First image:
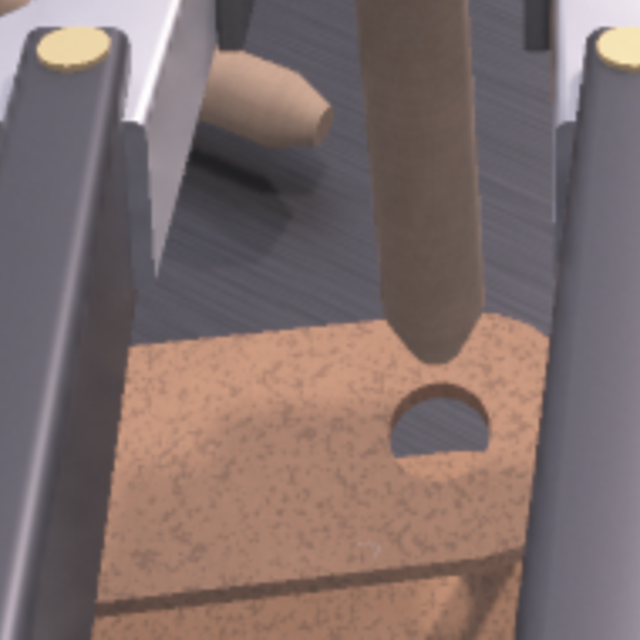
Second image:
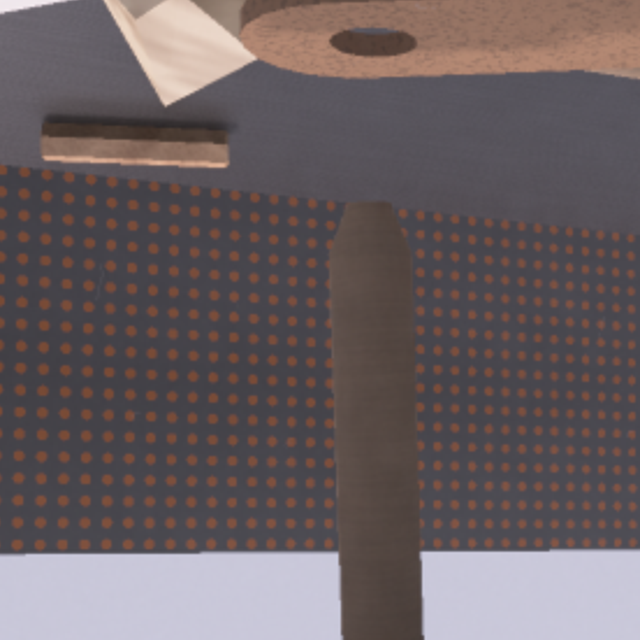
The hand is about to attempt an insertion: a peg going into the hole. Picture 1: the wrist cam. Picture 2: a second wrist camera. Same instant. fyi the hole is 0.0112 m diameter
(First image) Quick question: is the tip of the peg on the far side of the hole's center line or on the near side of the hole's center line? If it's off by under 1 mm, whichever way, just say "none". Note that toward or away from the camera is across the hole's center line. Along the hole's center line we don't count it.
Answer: near side
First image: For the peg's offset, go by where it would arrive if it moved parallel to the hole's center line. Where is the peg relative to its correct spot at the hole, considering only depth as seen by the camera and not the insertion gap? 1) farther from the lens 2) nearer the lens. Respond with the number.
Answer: 2
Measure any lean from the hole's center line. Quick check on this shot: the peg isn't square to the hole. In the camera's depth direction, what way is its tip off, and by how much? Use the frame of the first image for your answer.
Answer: Toward the camera, 7°
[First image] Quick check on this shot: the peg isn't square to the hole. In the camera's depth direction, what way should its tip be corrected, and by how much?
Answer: Away from the camera, 7°
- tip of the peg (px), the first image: (436, 342)
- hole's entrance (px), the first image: (439, 431)
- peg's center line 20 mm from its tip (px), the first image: (426, 204)
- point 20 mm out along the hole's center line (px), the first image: (434, 325)
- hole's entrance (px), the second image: (373, 42)
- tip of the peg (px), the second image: (368, 203)
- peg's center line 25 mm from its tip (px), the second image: (375, 404)
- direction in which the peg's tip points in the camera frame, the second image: [-0.03, -1.00, -0.05]
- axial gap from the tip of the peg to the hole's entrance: 21.3 mm
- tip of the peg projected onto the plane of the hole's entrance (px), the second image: (369, 35)
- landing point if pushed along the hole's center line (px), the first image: (441, 455)
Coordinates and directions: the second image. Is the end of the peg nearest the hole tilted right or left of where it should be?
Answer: left
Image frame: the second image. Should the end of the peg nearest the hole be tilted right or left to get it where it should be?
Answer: right
